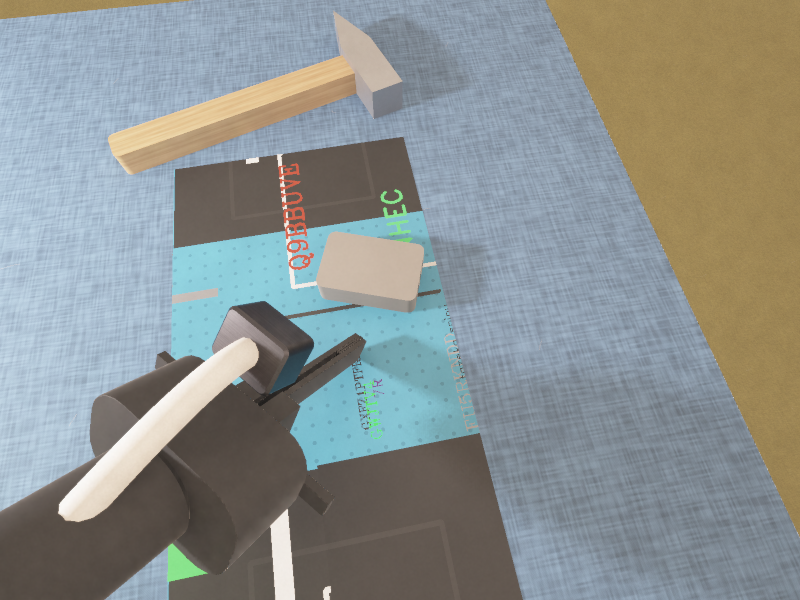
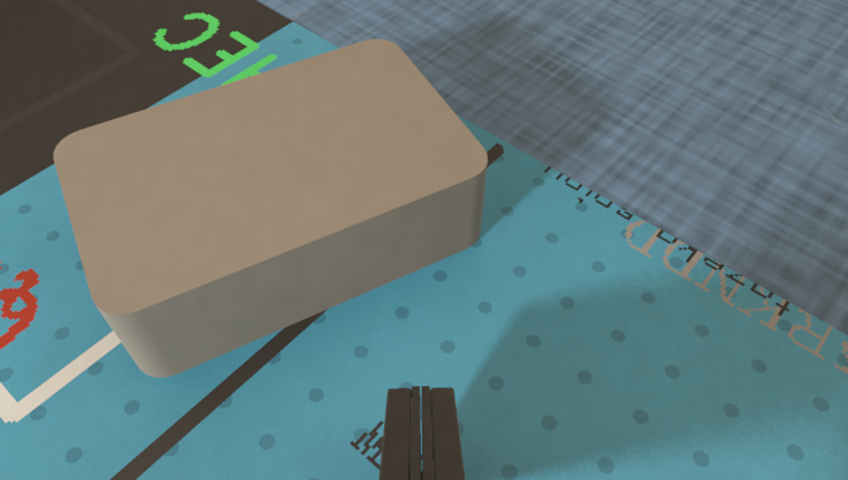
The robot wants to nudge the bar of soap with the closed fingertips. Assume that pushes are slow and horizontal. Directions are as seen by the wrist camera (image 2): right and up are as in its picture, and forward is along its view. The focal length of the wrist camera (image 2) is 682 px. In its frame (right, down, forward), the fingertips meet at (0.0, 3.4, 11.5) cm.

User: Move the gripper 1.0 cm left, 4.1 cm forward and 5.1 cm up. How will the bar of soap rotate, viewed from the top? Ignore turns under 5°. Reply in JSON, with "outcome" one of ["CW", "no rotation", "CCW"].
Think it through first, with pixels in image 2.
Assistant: The push goes from (421, 441) to (376, 164).
In image 2, it goes mostly up.
The center of mass is at (279, 191). Projected to the push's height, it's at (281, 199).
The push's line passes right of the center of mass.
Pushing up, right of the center of mass, turns it counterclockwise.
Answer: {"outcome": "CCW"}
